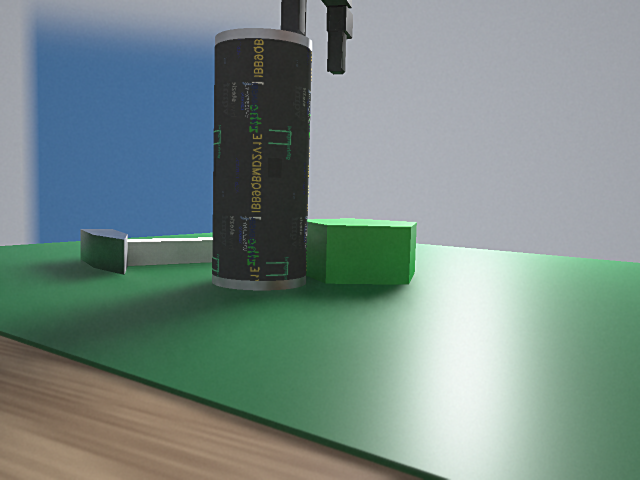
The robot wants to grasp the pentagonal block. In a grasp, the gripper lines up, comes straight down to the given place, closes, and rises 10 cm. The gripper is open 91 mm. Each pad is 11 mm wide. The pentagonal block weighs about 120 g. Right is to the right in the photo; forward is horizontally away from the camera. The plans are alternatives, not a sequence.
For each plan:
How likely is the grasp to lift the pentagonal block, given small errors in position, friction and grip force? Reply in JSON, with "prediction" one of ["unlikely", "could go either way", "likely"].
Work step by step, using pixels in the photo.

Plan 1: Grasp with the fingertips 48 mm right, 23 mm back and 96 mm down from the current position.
Open fingertips: (379, 213) and (400, 208)
Their height above the table: 42 mm
Way in: clear.
Between the pads: nothing. They close 8 mm short of it.
Answer: {"prediction": "unlikely"}

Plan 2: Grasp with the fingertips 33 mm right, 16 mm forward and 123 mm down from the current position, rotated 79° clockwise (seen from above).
Open fingertips: (294, 244) and (427, 248)
Their height above the table: 15 mm
Way in: clear.
The fingers overlap it by 19 mm from their tips.
They meet a corner or a slope.
That's too steep for friction to hold.
Answer: {"prediction": "unlikely"}

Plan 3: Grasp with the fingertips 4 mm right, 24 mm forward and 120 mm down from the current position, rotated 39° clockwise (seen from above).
Open fingertips: (262, 241) and (367, 237)
Their height above the table: 18 mm
Way in: clear.
Between the pads: nothing. They close 10 mm to the side of it.
Answer: {"prediction": "unlikely"}

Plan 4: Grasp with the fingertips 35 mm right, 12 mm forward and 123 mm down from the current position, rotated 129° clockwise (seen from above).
Open fingertips: (324, 240) and (410, 253)
Their height above the table: 15 mm
Way in: a finger hits the pentagonal block at (406, 224).
Answer: {"prediction": "unlikely"}

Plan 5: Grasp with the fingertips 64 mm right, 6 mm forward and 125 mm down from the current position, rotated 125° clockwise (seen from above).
Open fingertips: (360, 246) and (463, 260)
Their height above the table: 13 mm
Way in: clear.
The fingers overlap it by 21 mm from their tips.
They meet a corner or a slope.
That's too steep for friction to hold.
Answer: {"prediction": "unlikely"}
